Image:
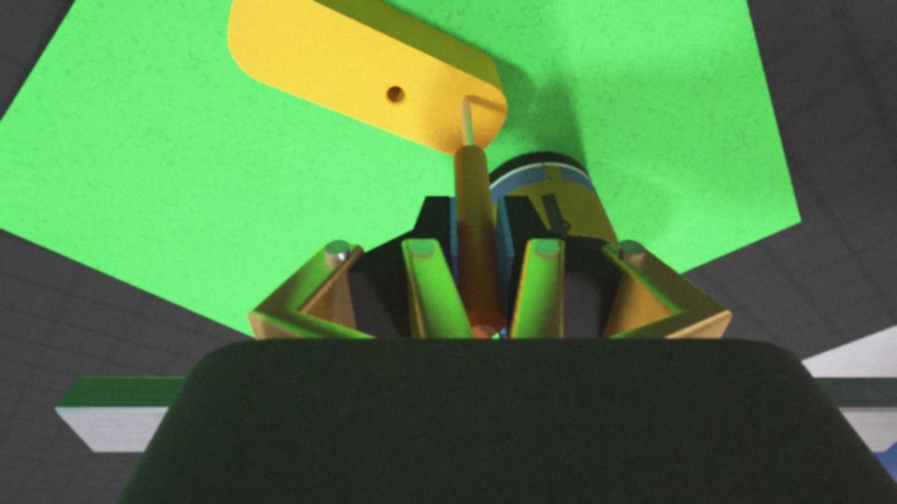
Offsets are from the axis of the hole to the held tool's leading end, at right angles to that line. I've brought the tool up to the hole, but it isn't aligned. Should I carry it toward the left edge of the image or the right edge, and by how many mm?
The left edge, 22.7 mm

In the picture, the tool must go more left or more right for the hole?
More left

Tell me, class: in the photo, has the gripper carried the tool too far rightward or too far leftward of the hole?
It has carried it too far rightward.

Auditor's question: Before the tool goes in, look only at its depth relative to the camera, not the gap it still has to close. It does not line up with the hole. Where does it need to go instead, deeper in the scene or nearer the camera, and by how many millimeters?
Nearer the camera, 1.9 mm

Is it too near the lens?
No

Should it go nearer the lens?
Yes

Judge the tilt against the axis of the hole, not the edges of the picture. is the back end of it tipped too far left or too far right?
left

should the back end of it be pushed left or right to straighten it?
right

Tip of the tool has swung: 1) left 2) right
2
